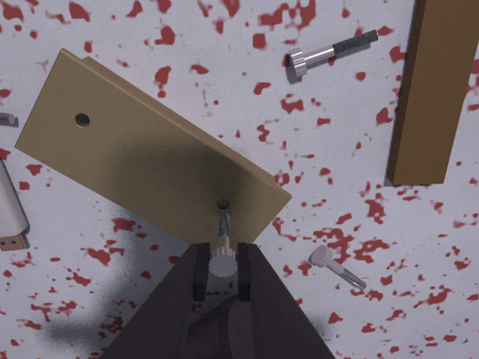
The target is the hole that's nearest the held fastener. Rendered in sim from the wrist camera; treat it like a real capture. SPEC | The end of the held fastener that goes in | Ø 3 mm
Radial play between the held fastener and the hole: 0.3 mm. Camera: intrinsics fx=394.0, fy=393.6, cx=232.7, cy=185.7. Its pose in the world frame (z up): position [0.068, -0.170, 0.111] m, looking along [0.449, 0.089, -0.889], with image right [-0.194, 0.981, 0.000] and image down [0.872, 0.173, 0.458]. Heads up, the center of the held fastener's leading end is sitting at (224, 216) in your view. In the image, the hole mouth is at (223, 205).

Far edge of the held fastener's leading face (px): (224, 220)
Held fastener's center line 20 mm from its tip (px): (223, 260)
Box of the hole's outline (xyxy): [216, 199, 229, 210]
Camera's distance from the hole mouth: 11.3 cm
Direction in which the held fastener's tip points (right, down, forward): [0.00, -0.47, 0.88]
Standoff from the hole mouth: 0 mm
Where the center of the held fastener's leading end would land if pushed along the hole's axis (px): (224, 215)
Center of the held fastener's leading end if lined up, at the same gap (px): (223, 205)
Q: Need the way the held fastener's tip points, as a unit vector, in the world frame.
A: [-0.01, -0.01, -1.00]
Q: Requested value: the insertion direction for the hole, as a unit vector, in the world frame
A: [0.00, 0.00, -1.00]
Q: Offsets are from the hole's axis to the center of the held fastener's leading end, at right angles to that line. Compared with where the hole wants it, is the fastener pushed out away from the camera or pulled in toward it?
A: Pushed out
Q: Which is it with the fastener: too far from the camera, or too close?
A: Too far from the camera, 4 mm.
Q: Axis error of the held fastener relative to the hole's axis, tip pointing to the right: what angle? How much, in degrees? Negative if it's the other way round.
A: -0.3
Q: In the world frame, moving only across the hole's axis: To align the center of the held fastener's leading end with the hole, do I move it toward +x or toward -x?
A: -x
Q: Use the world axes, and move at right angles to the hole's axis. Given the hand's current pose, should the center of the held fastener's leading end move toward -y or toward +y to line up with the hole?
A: -y
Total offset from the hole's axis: 4 mm
